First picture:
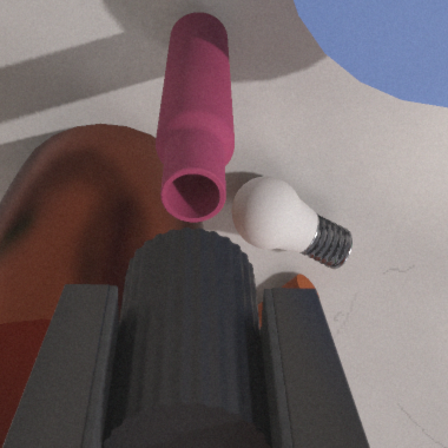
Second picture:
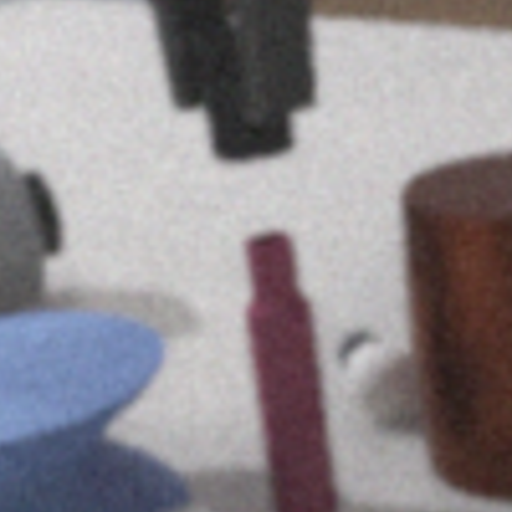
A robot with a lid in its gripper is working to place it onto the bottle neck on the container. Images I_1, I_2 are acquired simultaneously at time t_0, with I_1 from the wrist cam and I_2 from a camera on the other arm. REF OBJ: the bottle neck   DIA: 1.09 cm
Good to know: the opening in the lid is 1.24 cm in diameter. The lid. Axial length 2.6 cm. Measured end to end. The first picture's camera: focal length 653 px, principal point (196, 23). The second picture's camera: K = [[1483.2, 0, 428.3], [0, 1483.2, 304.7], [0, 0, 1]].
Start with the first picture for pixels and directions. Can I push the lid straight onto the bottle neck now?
Yes. It's lined up and straight, so slide it straight on.
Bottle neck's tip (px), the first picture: (193, 196)
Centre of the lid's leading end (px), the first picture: (190, 279)
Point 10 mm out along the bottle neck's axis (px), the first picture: (191, 236)
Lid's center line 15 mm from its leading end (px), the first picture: (188, 374)
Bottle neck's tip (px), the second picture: (268, 238)
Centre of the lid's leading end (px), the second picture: (254, 151)
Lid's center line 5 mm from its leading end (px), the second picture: (250, 128)
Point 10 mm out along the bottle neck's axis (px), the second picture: (262, 193)
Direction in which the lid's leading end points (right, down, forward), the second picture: [0.10, 0.93, 0.35]
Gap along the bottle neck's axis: 19 mm
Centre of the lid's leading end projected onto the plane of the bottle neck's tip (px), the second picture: (266, 239)
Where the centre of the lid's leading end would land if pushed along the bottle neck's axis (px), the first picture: (193, 193)

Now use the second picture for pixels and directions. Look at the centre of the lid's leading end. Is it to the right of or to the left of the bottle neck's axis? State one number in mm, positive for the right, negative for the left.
0
